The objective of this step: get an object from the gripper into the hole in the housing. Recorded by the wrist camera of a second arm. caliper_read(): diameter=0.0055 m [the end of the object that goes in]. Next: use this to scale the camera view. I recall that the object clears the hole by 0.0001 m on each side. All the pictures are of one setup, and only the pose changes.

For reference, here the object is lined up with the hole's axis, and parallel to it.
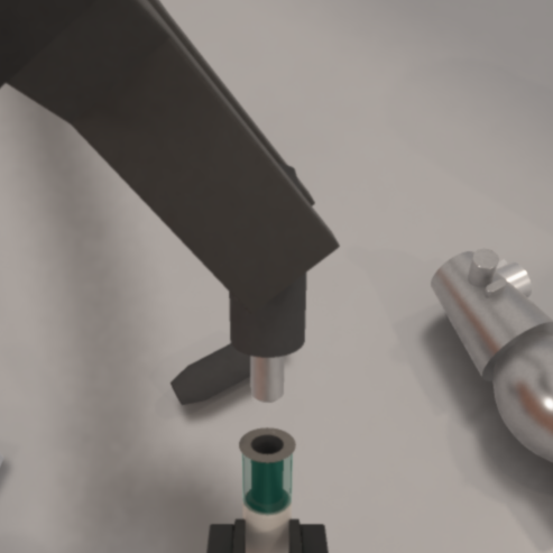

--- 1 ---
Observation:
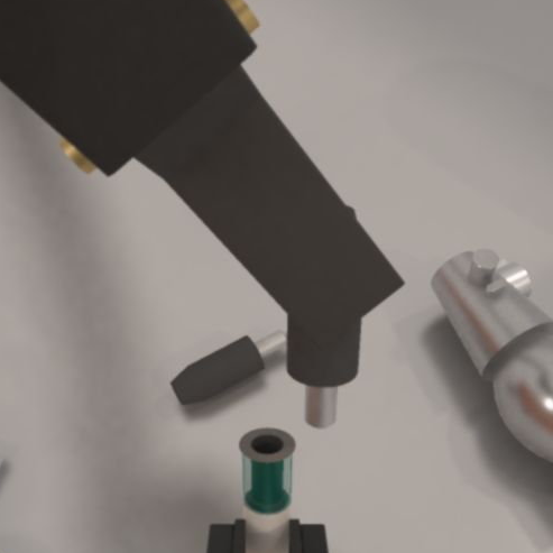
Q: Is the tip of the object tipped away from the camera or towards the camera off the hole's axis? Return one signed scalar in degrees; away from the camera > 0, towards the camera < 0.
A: 0
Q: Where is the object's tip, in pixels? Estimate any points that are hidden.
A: (319,422)
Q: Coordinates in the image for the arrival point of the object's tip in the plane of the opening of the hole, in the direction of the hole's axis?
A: (319,437)
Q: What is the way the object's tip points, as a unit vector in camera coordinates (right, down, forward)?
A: [0.00, 0.88, 0.47]

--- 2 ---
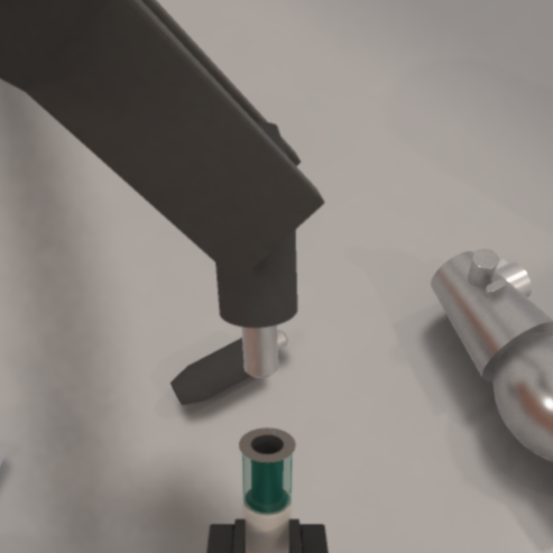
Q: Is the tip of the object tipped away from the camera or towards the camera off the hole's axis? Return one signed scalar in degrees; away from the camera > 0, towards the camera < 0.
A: -1
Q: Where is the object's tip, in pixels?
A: (261,372)
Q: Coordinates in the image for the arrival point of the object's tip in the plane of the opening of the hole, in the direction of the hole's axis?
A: (261,455)
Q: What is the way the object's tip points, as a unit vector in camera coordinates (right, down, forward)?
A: [0.04, 0.89, 0.45]

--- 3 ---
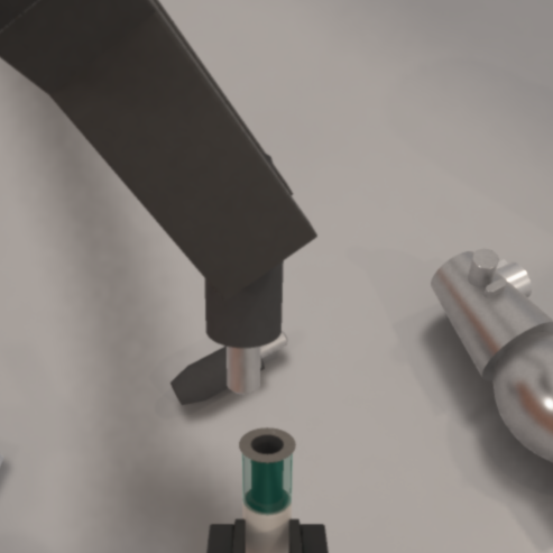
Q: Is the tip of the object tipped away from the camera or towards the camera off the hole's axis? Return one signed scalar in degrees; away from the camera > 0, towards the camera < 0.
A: 0
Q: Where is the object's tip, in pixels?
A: (243,388)
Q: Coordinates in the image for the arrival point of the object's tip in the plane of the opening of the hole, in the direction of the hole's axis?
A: (244,446)
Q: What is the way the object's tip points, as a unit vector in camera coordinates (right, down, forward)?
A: [-0.01, 0.89, 0.46]

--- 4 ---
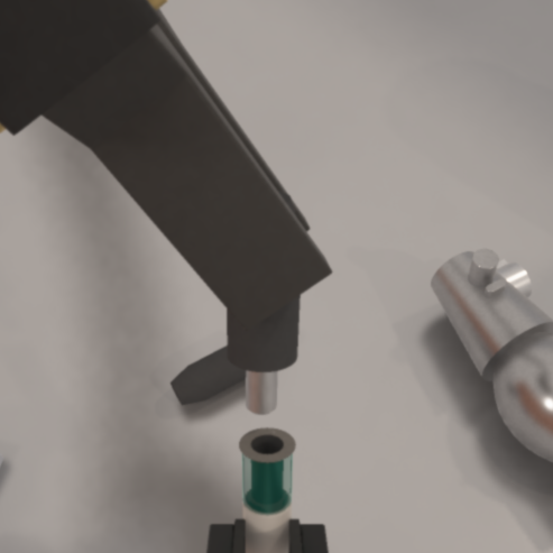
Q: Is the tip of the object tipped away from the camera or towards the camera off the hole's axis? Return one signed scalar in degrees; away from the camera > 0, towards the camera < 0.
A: -1
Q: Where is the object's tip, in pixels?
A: (261,409)
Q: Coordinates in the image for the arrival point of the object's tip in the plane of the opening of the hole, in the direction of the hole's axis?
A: (261,428)
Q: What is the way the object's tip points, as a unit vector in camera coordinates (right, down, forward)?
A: [-0.02, 0.89, 0.45]

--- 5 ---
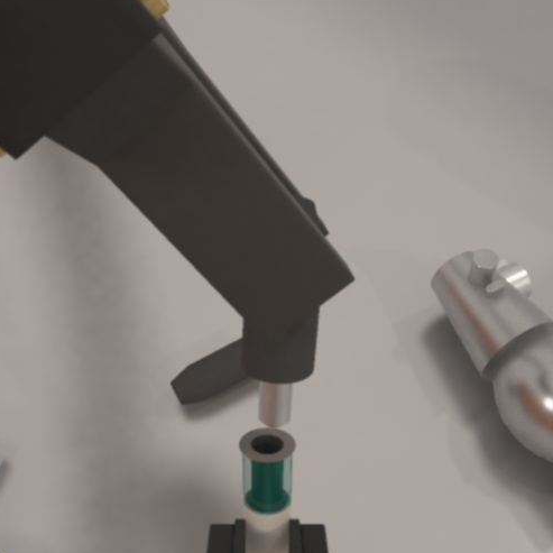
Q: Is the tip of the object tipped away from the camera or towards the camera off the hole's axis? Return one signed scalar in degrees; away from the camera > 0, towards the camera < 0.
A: -1
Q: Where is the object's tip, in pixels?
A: (273,421)
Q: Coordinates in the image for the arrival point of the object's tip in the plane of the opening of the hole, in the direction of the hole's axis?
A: (273,444)
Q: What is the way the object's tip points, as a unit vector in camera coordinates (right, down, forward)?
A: [-0.05, 0.89, 0.44]

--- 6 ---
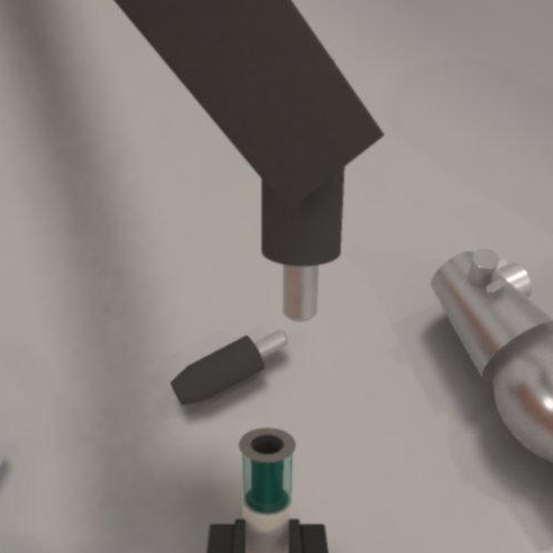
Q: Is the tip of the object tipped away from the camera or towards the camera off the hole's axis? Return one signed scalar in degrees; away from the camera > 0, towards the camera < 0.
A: -1
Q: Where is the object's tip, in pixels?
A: (299,316)
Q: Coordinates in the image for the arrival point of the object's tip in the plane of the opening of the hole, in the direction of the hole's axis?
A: (296,443)
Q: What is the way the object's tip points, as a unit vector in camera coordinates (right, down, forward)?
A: [0.00, 0.89, 0.45]

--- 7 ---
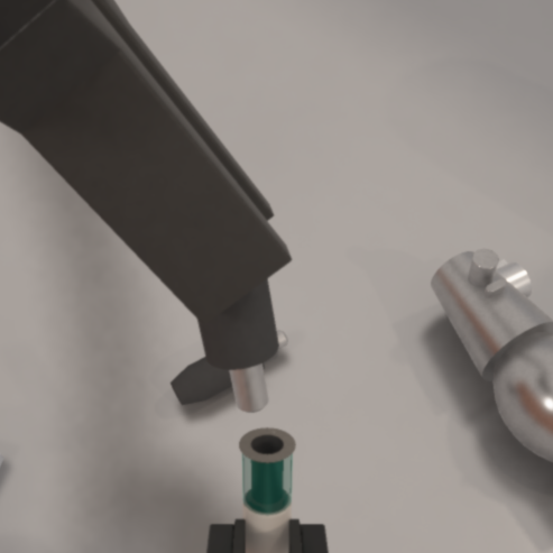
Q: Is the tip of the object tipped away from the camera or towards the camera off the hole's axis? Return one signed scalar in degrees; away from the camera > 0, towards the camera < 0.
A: 0
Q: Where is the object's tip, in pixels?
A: (253,406)
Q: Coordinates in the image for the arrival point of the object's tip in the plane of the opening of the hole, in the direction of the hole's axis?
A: (253,445)
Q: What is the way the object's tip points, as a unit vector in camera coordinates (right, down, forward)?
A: [0.16, 0.87, 0.46]
